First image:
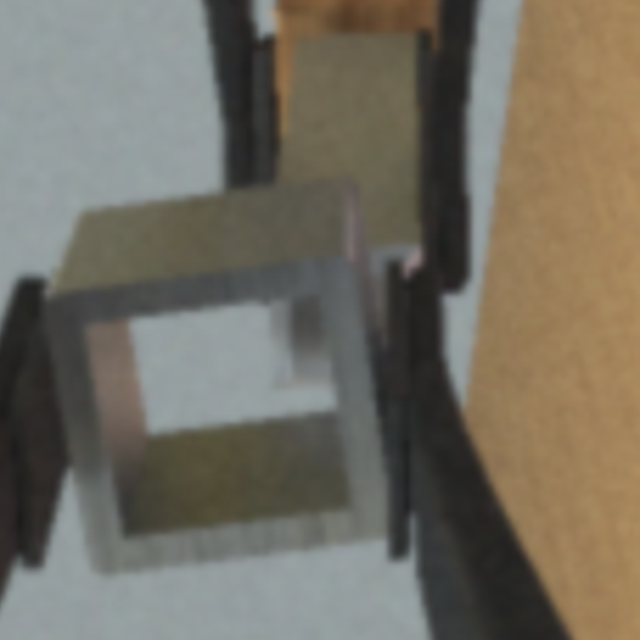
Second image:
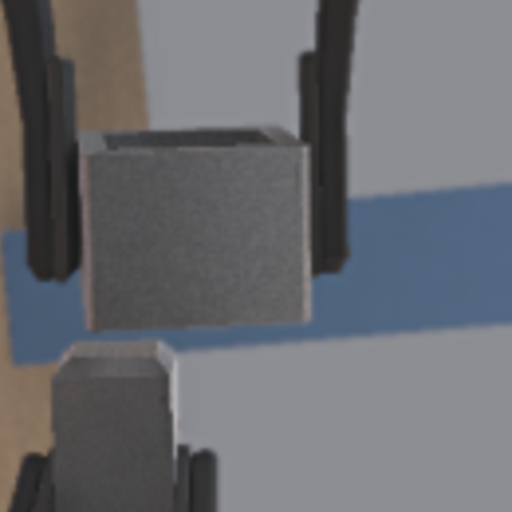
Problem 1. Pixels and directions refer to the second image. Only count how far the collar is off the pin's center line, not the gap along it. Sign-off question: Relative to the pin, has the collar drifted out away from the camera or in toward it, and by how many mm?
In toward the camera, 4 mm
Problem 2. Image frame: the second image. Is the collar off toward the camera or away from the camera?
toward the camera
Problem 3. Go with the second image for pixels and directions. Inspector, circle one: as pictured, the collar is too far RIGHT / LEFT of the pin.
Right
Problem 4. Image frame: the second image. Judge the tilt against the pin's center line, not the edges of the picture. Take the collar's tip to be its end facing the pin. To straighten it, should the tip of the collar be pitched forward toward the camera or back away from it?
The tip should be pitched forward toward the camera.
